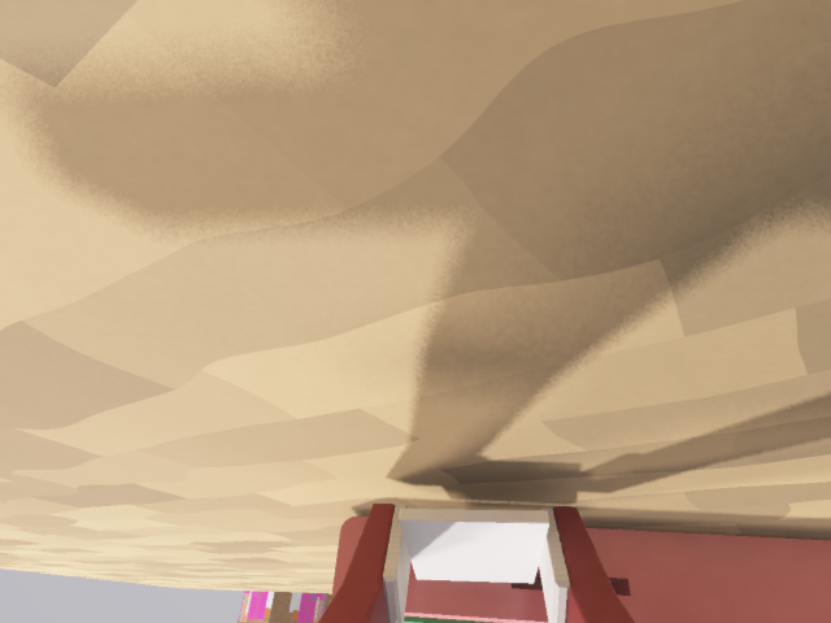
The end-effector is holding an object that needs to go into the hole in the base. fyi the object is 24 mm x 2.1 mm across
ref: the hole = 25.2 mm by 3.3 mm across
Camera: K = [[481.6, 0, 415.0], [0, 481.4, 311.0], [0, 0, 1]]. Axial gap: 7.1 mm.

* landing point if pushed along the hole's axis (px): (473, 579)
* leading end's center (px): (474, 576)
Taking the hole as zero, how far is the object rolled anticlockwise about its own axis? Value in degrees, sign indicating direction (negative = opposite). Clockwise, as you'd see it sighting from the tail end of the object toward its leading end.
+1.1
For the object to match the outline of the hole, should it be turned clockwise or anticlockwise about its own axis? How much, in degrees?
1.1° clockwise
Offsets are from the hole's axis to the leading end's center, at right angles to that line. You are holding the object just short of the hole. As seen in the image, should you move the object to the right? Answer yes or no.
Yes
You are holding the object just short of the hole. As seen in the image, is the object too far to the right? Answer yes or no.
No
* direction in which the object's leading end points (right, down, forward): [0.09, 0.70, 0.71]
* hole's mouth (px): (569, 583)
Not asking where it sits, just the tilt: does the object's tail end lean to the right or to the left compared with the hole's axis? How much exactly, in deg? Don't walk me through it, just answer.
1.6° left
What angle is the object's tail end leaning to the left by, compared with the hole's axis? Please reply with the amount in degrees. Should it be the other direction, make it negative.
+1.6
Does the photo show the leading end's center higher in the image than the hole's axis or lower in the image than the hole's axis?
higher
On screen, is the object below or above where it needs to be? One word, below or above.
above
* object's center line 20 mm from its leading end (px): (473, 541)
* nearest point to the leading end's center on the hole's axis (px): (576, 580)
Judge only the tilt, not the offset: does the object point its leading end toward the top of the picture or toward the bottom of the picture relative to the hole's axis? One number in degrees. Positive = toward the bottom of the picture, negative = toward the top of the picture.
+10.8
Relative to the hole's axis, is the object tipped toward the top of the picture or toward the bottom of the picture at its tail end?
up
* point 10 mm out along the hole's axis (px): (579, 579)
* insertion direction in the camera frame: [0.07, 0.55, 0.83]
